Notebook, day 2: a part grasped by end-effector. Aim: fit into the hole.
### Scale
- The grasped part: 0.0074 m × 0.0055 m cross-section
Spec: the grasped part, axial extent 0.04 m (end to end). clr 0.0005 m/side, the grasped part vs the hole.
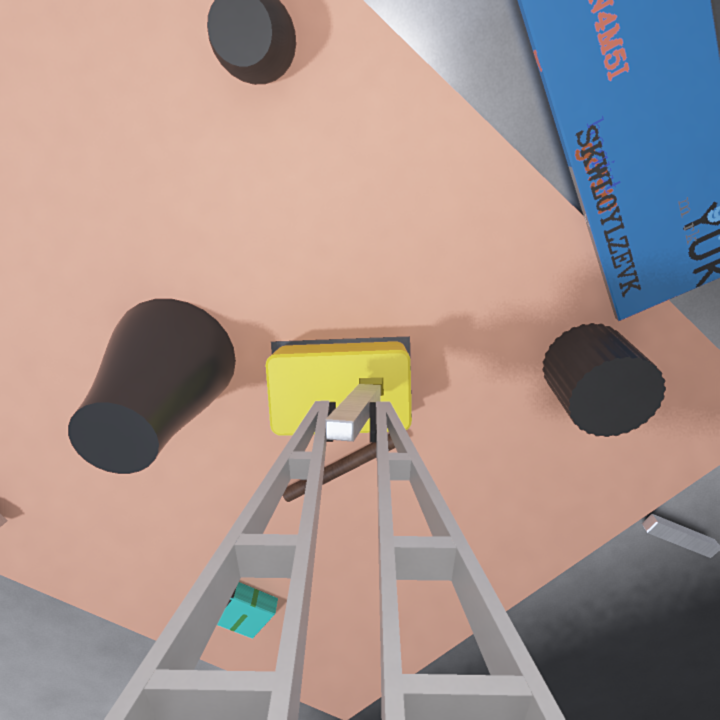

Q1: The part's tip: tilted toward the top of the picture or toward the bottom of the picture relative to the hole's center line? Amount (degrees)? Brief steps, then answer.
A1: Tip at (369, 392)
30 mm back along its center line: (348, 419)
If it were straight, that would be at (370, 418)
The difference has a component of 1.2 px toward the bottom of the picture
At about 3.49 px/mm, that's 1.2 / 3.49 = 0.3 mm
Its tail end leans asin(0.3 / 30) = 1° that way, so its tip points toward the top of the picture
Answer: 1° up
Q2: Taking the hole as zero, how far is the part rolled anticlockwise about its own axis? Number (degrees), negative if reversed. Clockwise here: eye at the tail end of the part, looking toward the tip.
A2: -3
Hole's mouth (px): (371, 386)
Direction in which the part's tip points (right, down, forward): [0.22, -0.19, 0.96]
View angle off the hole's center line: 13°
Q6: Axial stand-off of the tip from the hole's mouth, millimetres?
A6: Hard to tell from nearly end-on: roughly 1 to 19 mm. A side view would settle it.
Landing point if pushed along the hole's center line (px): (369, 388)
